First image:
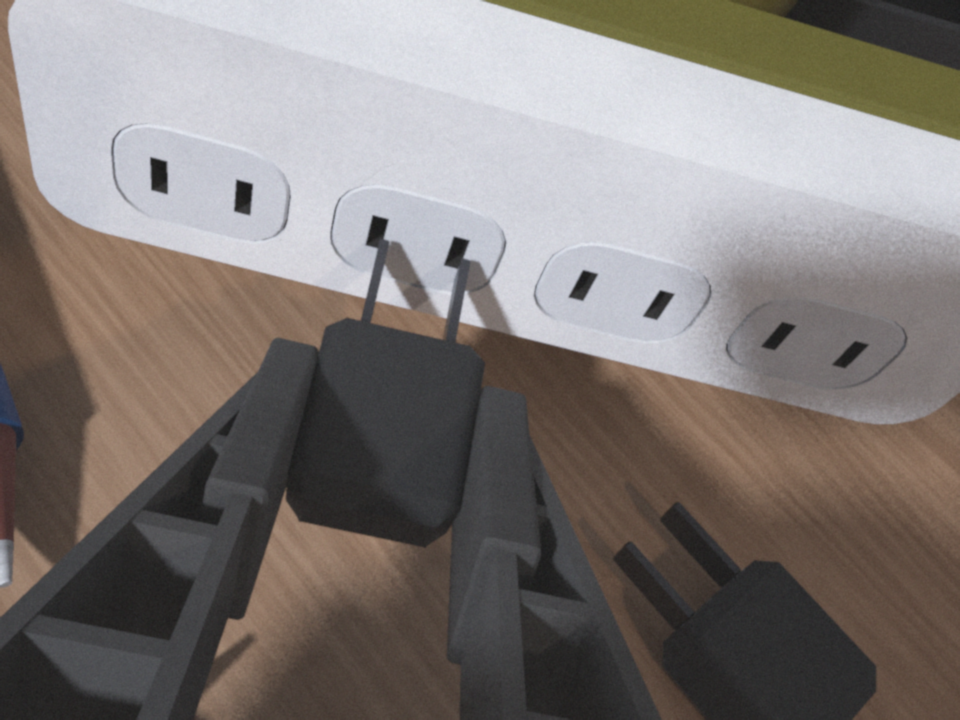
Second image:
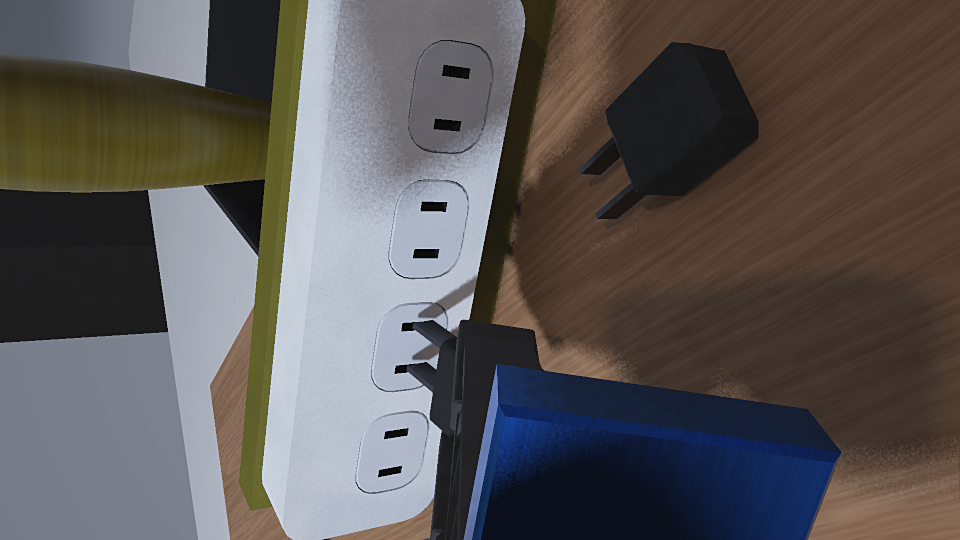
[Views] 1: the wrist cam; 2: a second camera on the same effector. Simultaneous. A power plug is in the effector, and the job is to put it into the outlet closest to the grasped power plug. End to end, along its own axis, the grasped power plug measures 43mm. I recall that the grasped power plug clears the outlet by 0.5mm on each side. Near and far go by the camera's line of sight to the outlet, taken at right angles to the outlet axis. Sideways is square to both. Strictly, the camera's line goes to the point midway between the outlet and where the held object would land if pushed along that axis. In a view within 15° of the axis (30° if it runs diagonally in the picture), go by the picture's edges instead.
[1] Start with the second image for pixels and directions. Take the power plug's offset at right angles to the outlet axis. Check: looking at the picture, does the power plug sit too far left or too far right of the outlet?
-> Too far right
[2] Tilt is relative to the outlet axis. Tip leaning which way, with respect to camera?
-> Toward the camera.
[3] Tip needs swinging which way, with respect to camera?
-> Away from the camera.
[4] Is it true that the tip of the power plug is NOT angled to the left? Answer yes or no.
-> no
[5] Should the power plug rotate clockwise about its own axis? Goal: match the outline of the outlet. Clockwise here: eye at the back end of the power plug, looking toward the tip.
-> yes
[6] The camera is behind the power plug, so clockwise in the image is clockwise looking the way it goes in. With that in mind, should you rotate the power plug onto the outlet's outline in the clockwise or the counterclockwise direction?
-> Rotate it in the clockwise direction.
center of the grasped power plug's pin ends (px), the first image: [423, 258]
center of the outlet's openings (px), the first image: [416, 242]
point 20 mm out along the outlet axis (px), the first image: [394, 346]
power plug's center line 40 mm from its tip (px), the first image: [371, 501]
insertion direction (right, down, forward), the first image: [0.12, -0.81, 0.57]
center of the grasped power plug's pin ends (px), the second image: [418, 344]
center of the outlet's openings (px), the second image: [410, 347]
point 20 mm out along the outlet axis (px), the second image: [445, 384]
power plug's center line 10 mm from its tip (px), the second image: [440, 361]
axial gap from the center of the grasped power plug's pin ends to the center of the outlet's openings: 1.5 mm
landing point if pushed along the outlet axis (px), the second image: [416, 342]
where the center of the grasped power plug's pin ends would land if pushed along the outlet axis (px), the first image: [424, 251]
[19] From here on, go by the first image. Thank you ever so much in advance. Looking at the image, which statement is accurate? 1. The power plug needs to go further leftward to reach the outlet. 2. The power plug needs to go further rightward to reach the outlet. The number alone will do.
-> 1
